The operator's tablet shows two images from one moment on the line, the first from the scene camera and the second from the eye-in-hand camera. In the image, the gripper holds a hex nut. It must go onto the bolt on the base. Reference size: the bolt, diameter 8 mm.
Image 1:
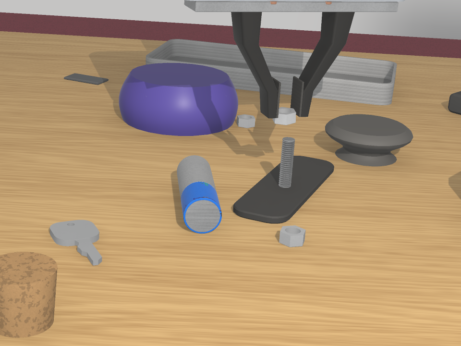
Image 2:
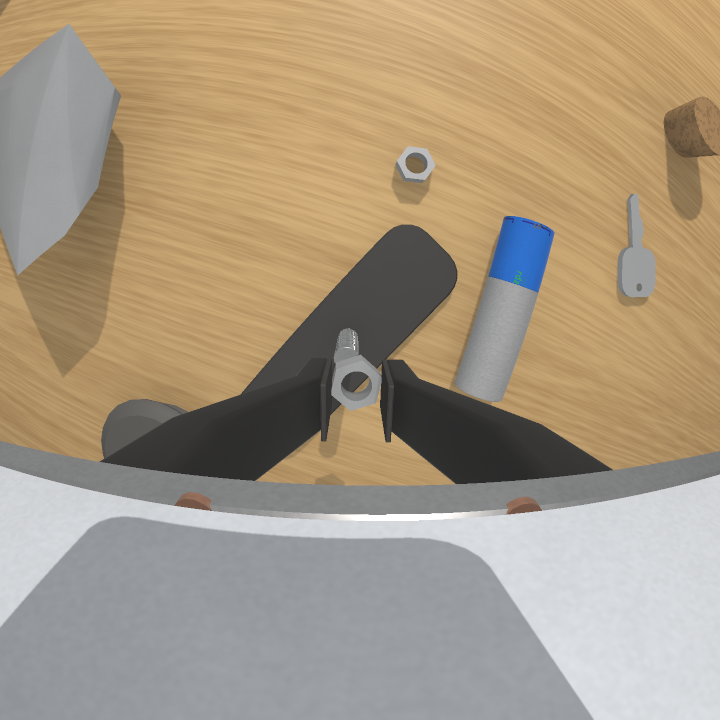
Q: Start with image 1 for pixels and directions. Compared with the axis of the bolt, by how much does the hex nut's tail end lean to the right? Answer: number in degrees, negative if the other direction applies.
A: -3

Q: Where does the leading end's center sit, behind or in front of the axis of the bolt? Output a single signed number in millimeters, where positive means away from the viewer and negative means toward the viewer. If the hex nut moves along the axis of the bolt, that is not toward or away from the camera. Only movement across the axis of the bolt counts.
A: 1.5

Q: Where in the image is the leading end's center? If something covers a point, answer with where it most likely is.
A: (284, 121)

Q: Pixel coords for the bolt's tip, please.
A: (288, 138)

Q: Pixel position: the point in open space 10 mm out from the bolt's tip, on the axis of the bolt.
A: (290, 123)

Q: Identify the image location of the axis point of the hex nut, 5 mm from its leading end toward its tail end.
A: (284, 113)

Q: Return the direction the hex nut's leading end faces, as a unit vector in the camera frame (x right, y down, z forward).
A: [0.00, 0.92, 0.38]

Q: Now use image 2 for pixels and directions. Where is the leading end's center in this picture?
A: (354, 378)

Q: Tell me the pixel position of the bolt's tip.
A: (346, 359)

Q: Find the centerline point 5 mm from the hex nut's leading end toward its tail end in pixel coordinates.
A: (356, 384)

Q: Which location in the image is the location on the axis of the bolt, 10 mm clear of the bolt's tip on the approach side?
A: (345, 368)

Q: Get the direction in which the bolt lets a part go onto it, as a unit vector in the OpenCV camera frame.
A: [0.00, -0.28, 0.96]

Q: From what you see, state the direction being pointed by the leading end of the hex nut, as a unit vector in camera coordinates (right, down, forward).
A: [-0.07, -0.27, 0.96]

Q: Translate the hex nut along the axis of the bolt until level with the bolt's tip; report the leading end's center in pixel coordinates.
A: (354, 368)

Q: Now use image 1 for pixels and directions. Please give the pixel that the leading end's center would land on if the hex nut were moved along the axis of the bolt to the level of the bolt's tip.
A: (282, 137)
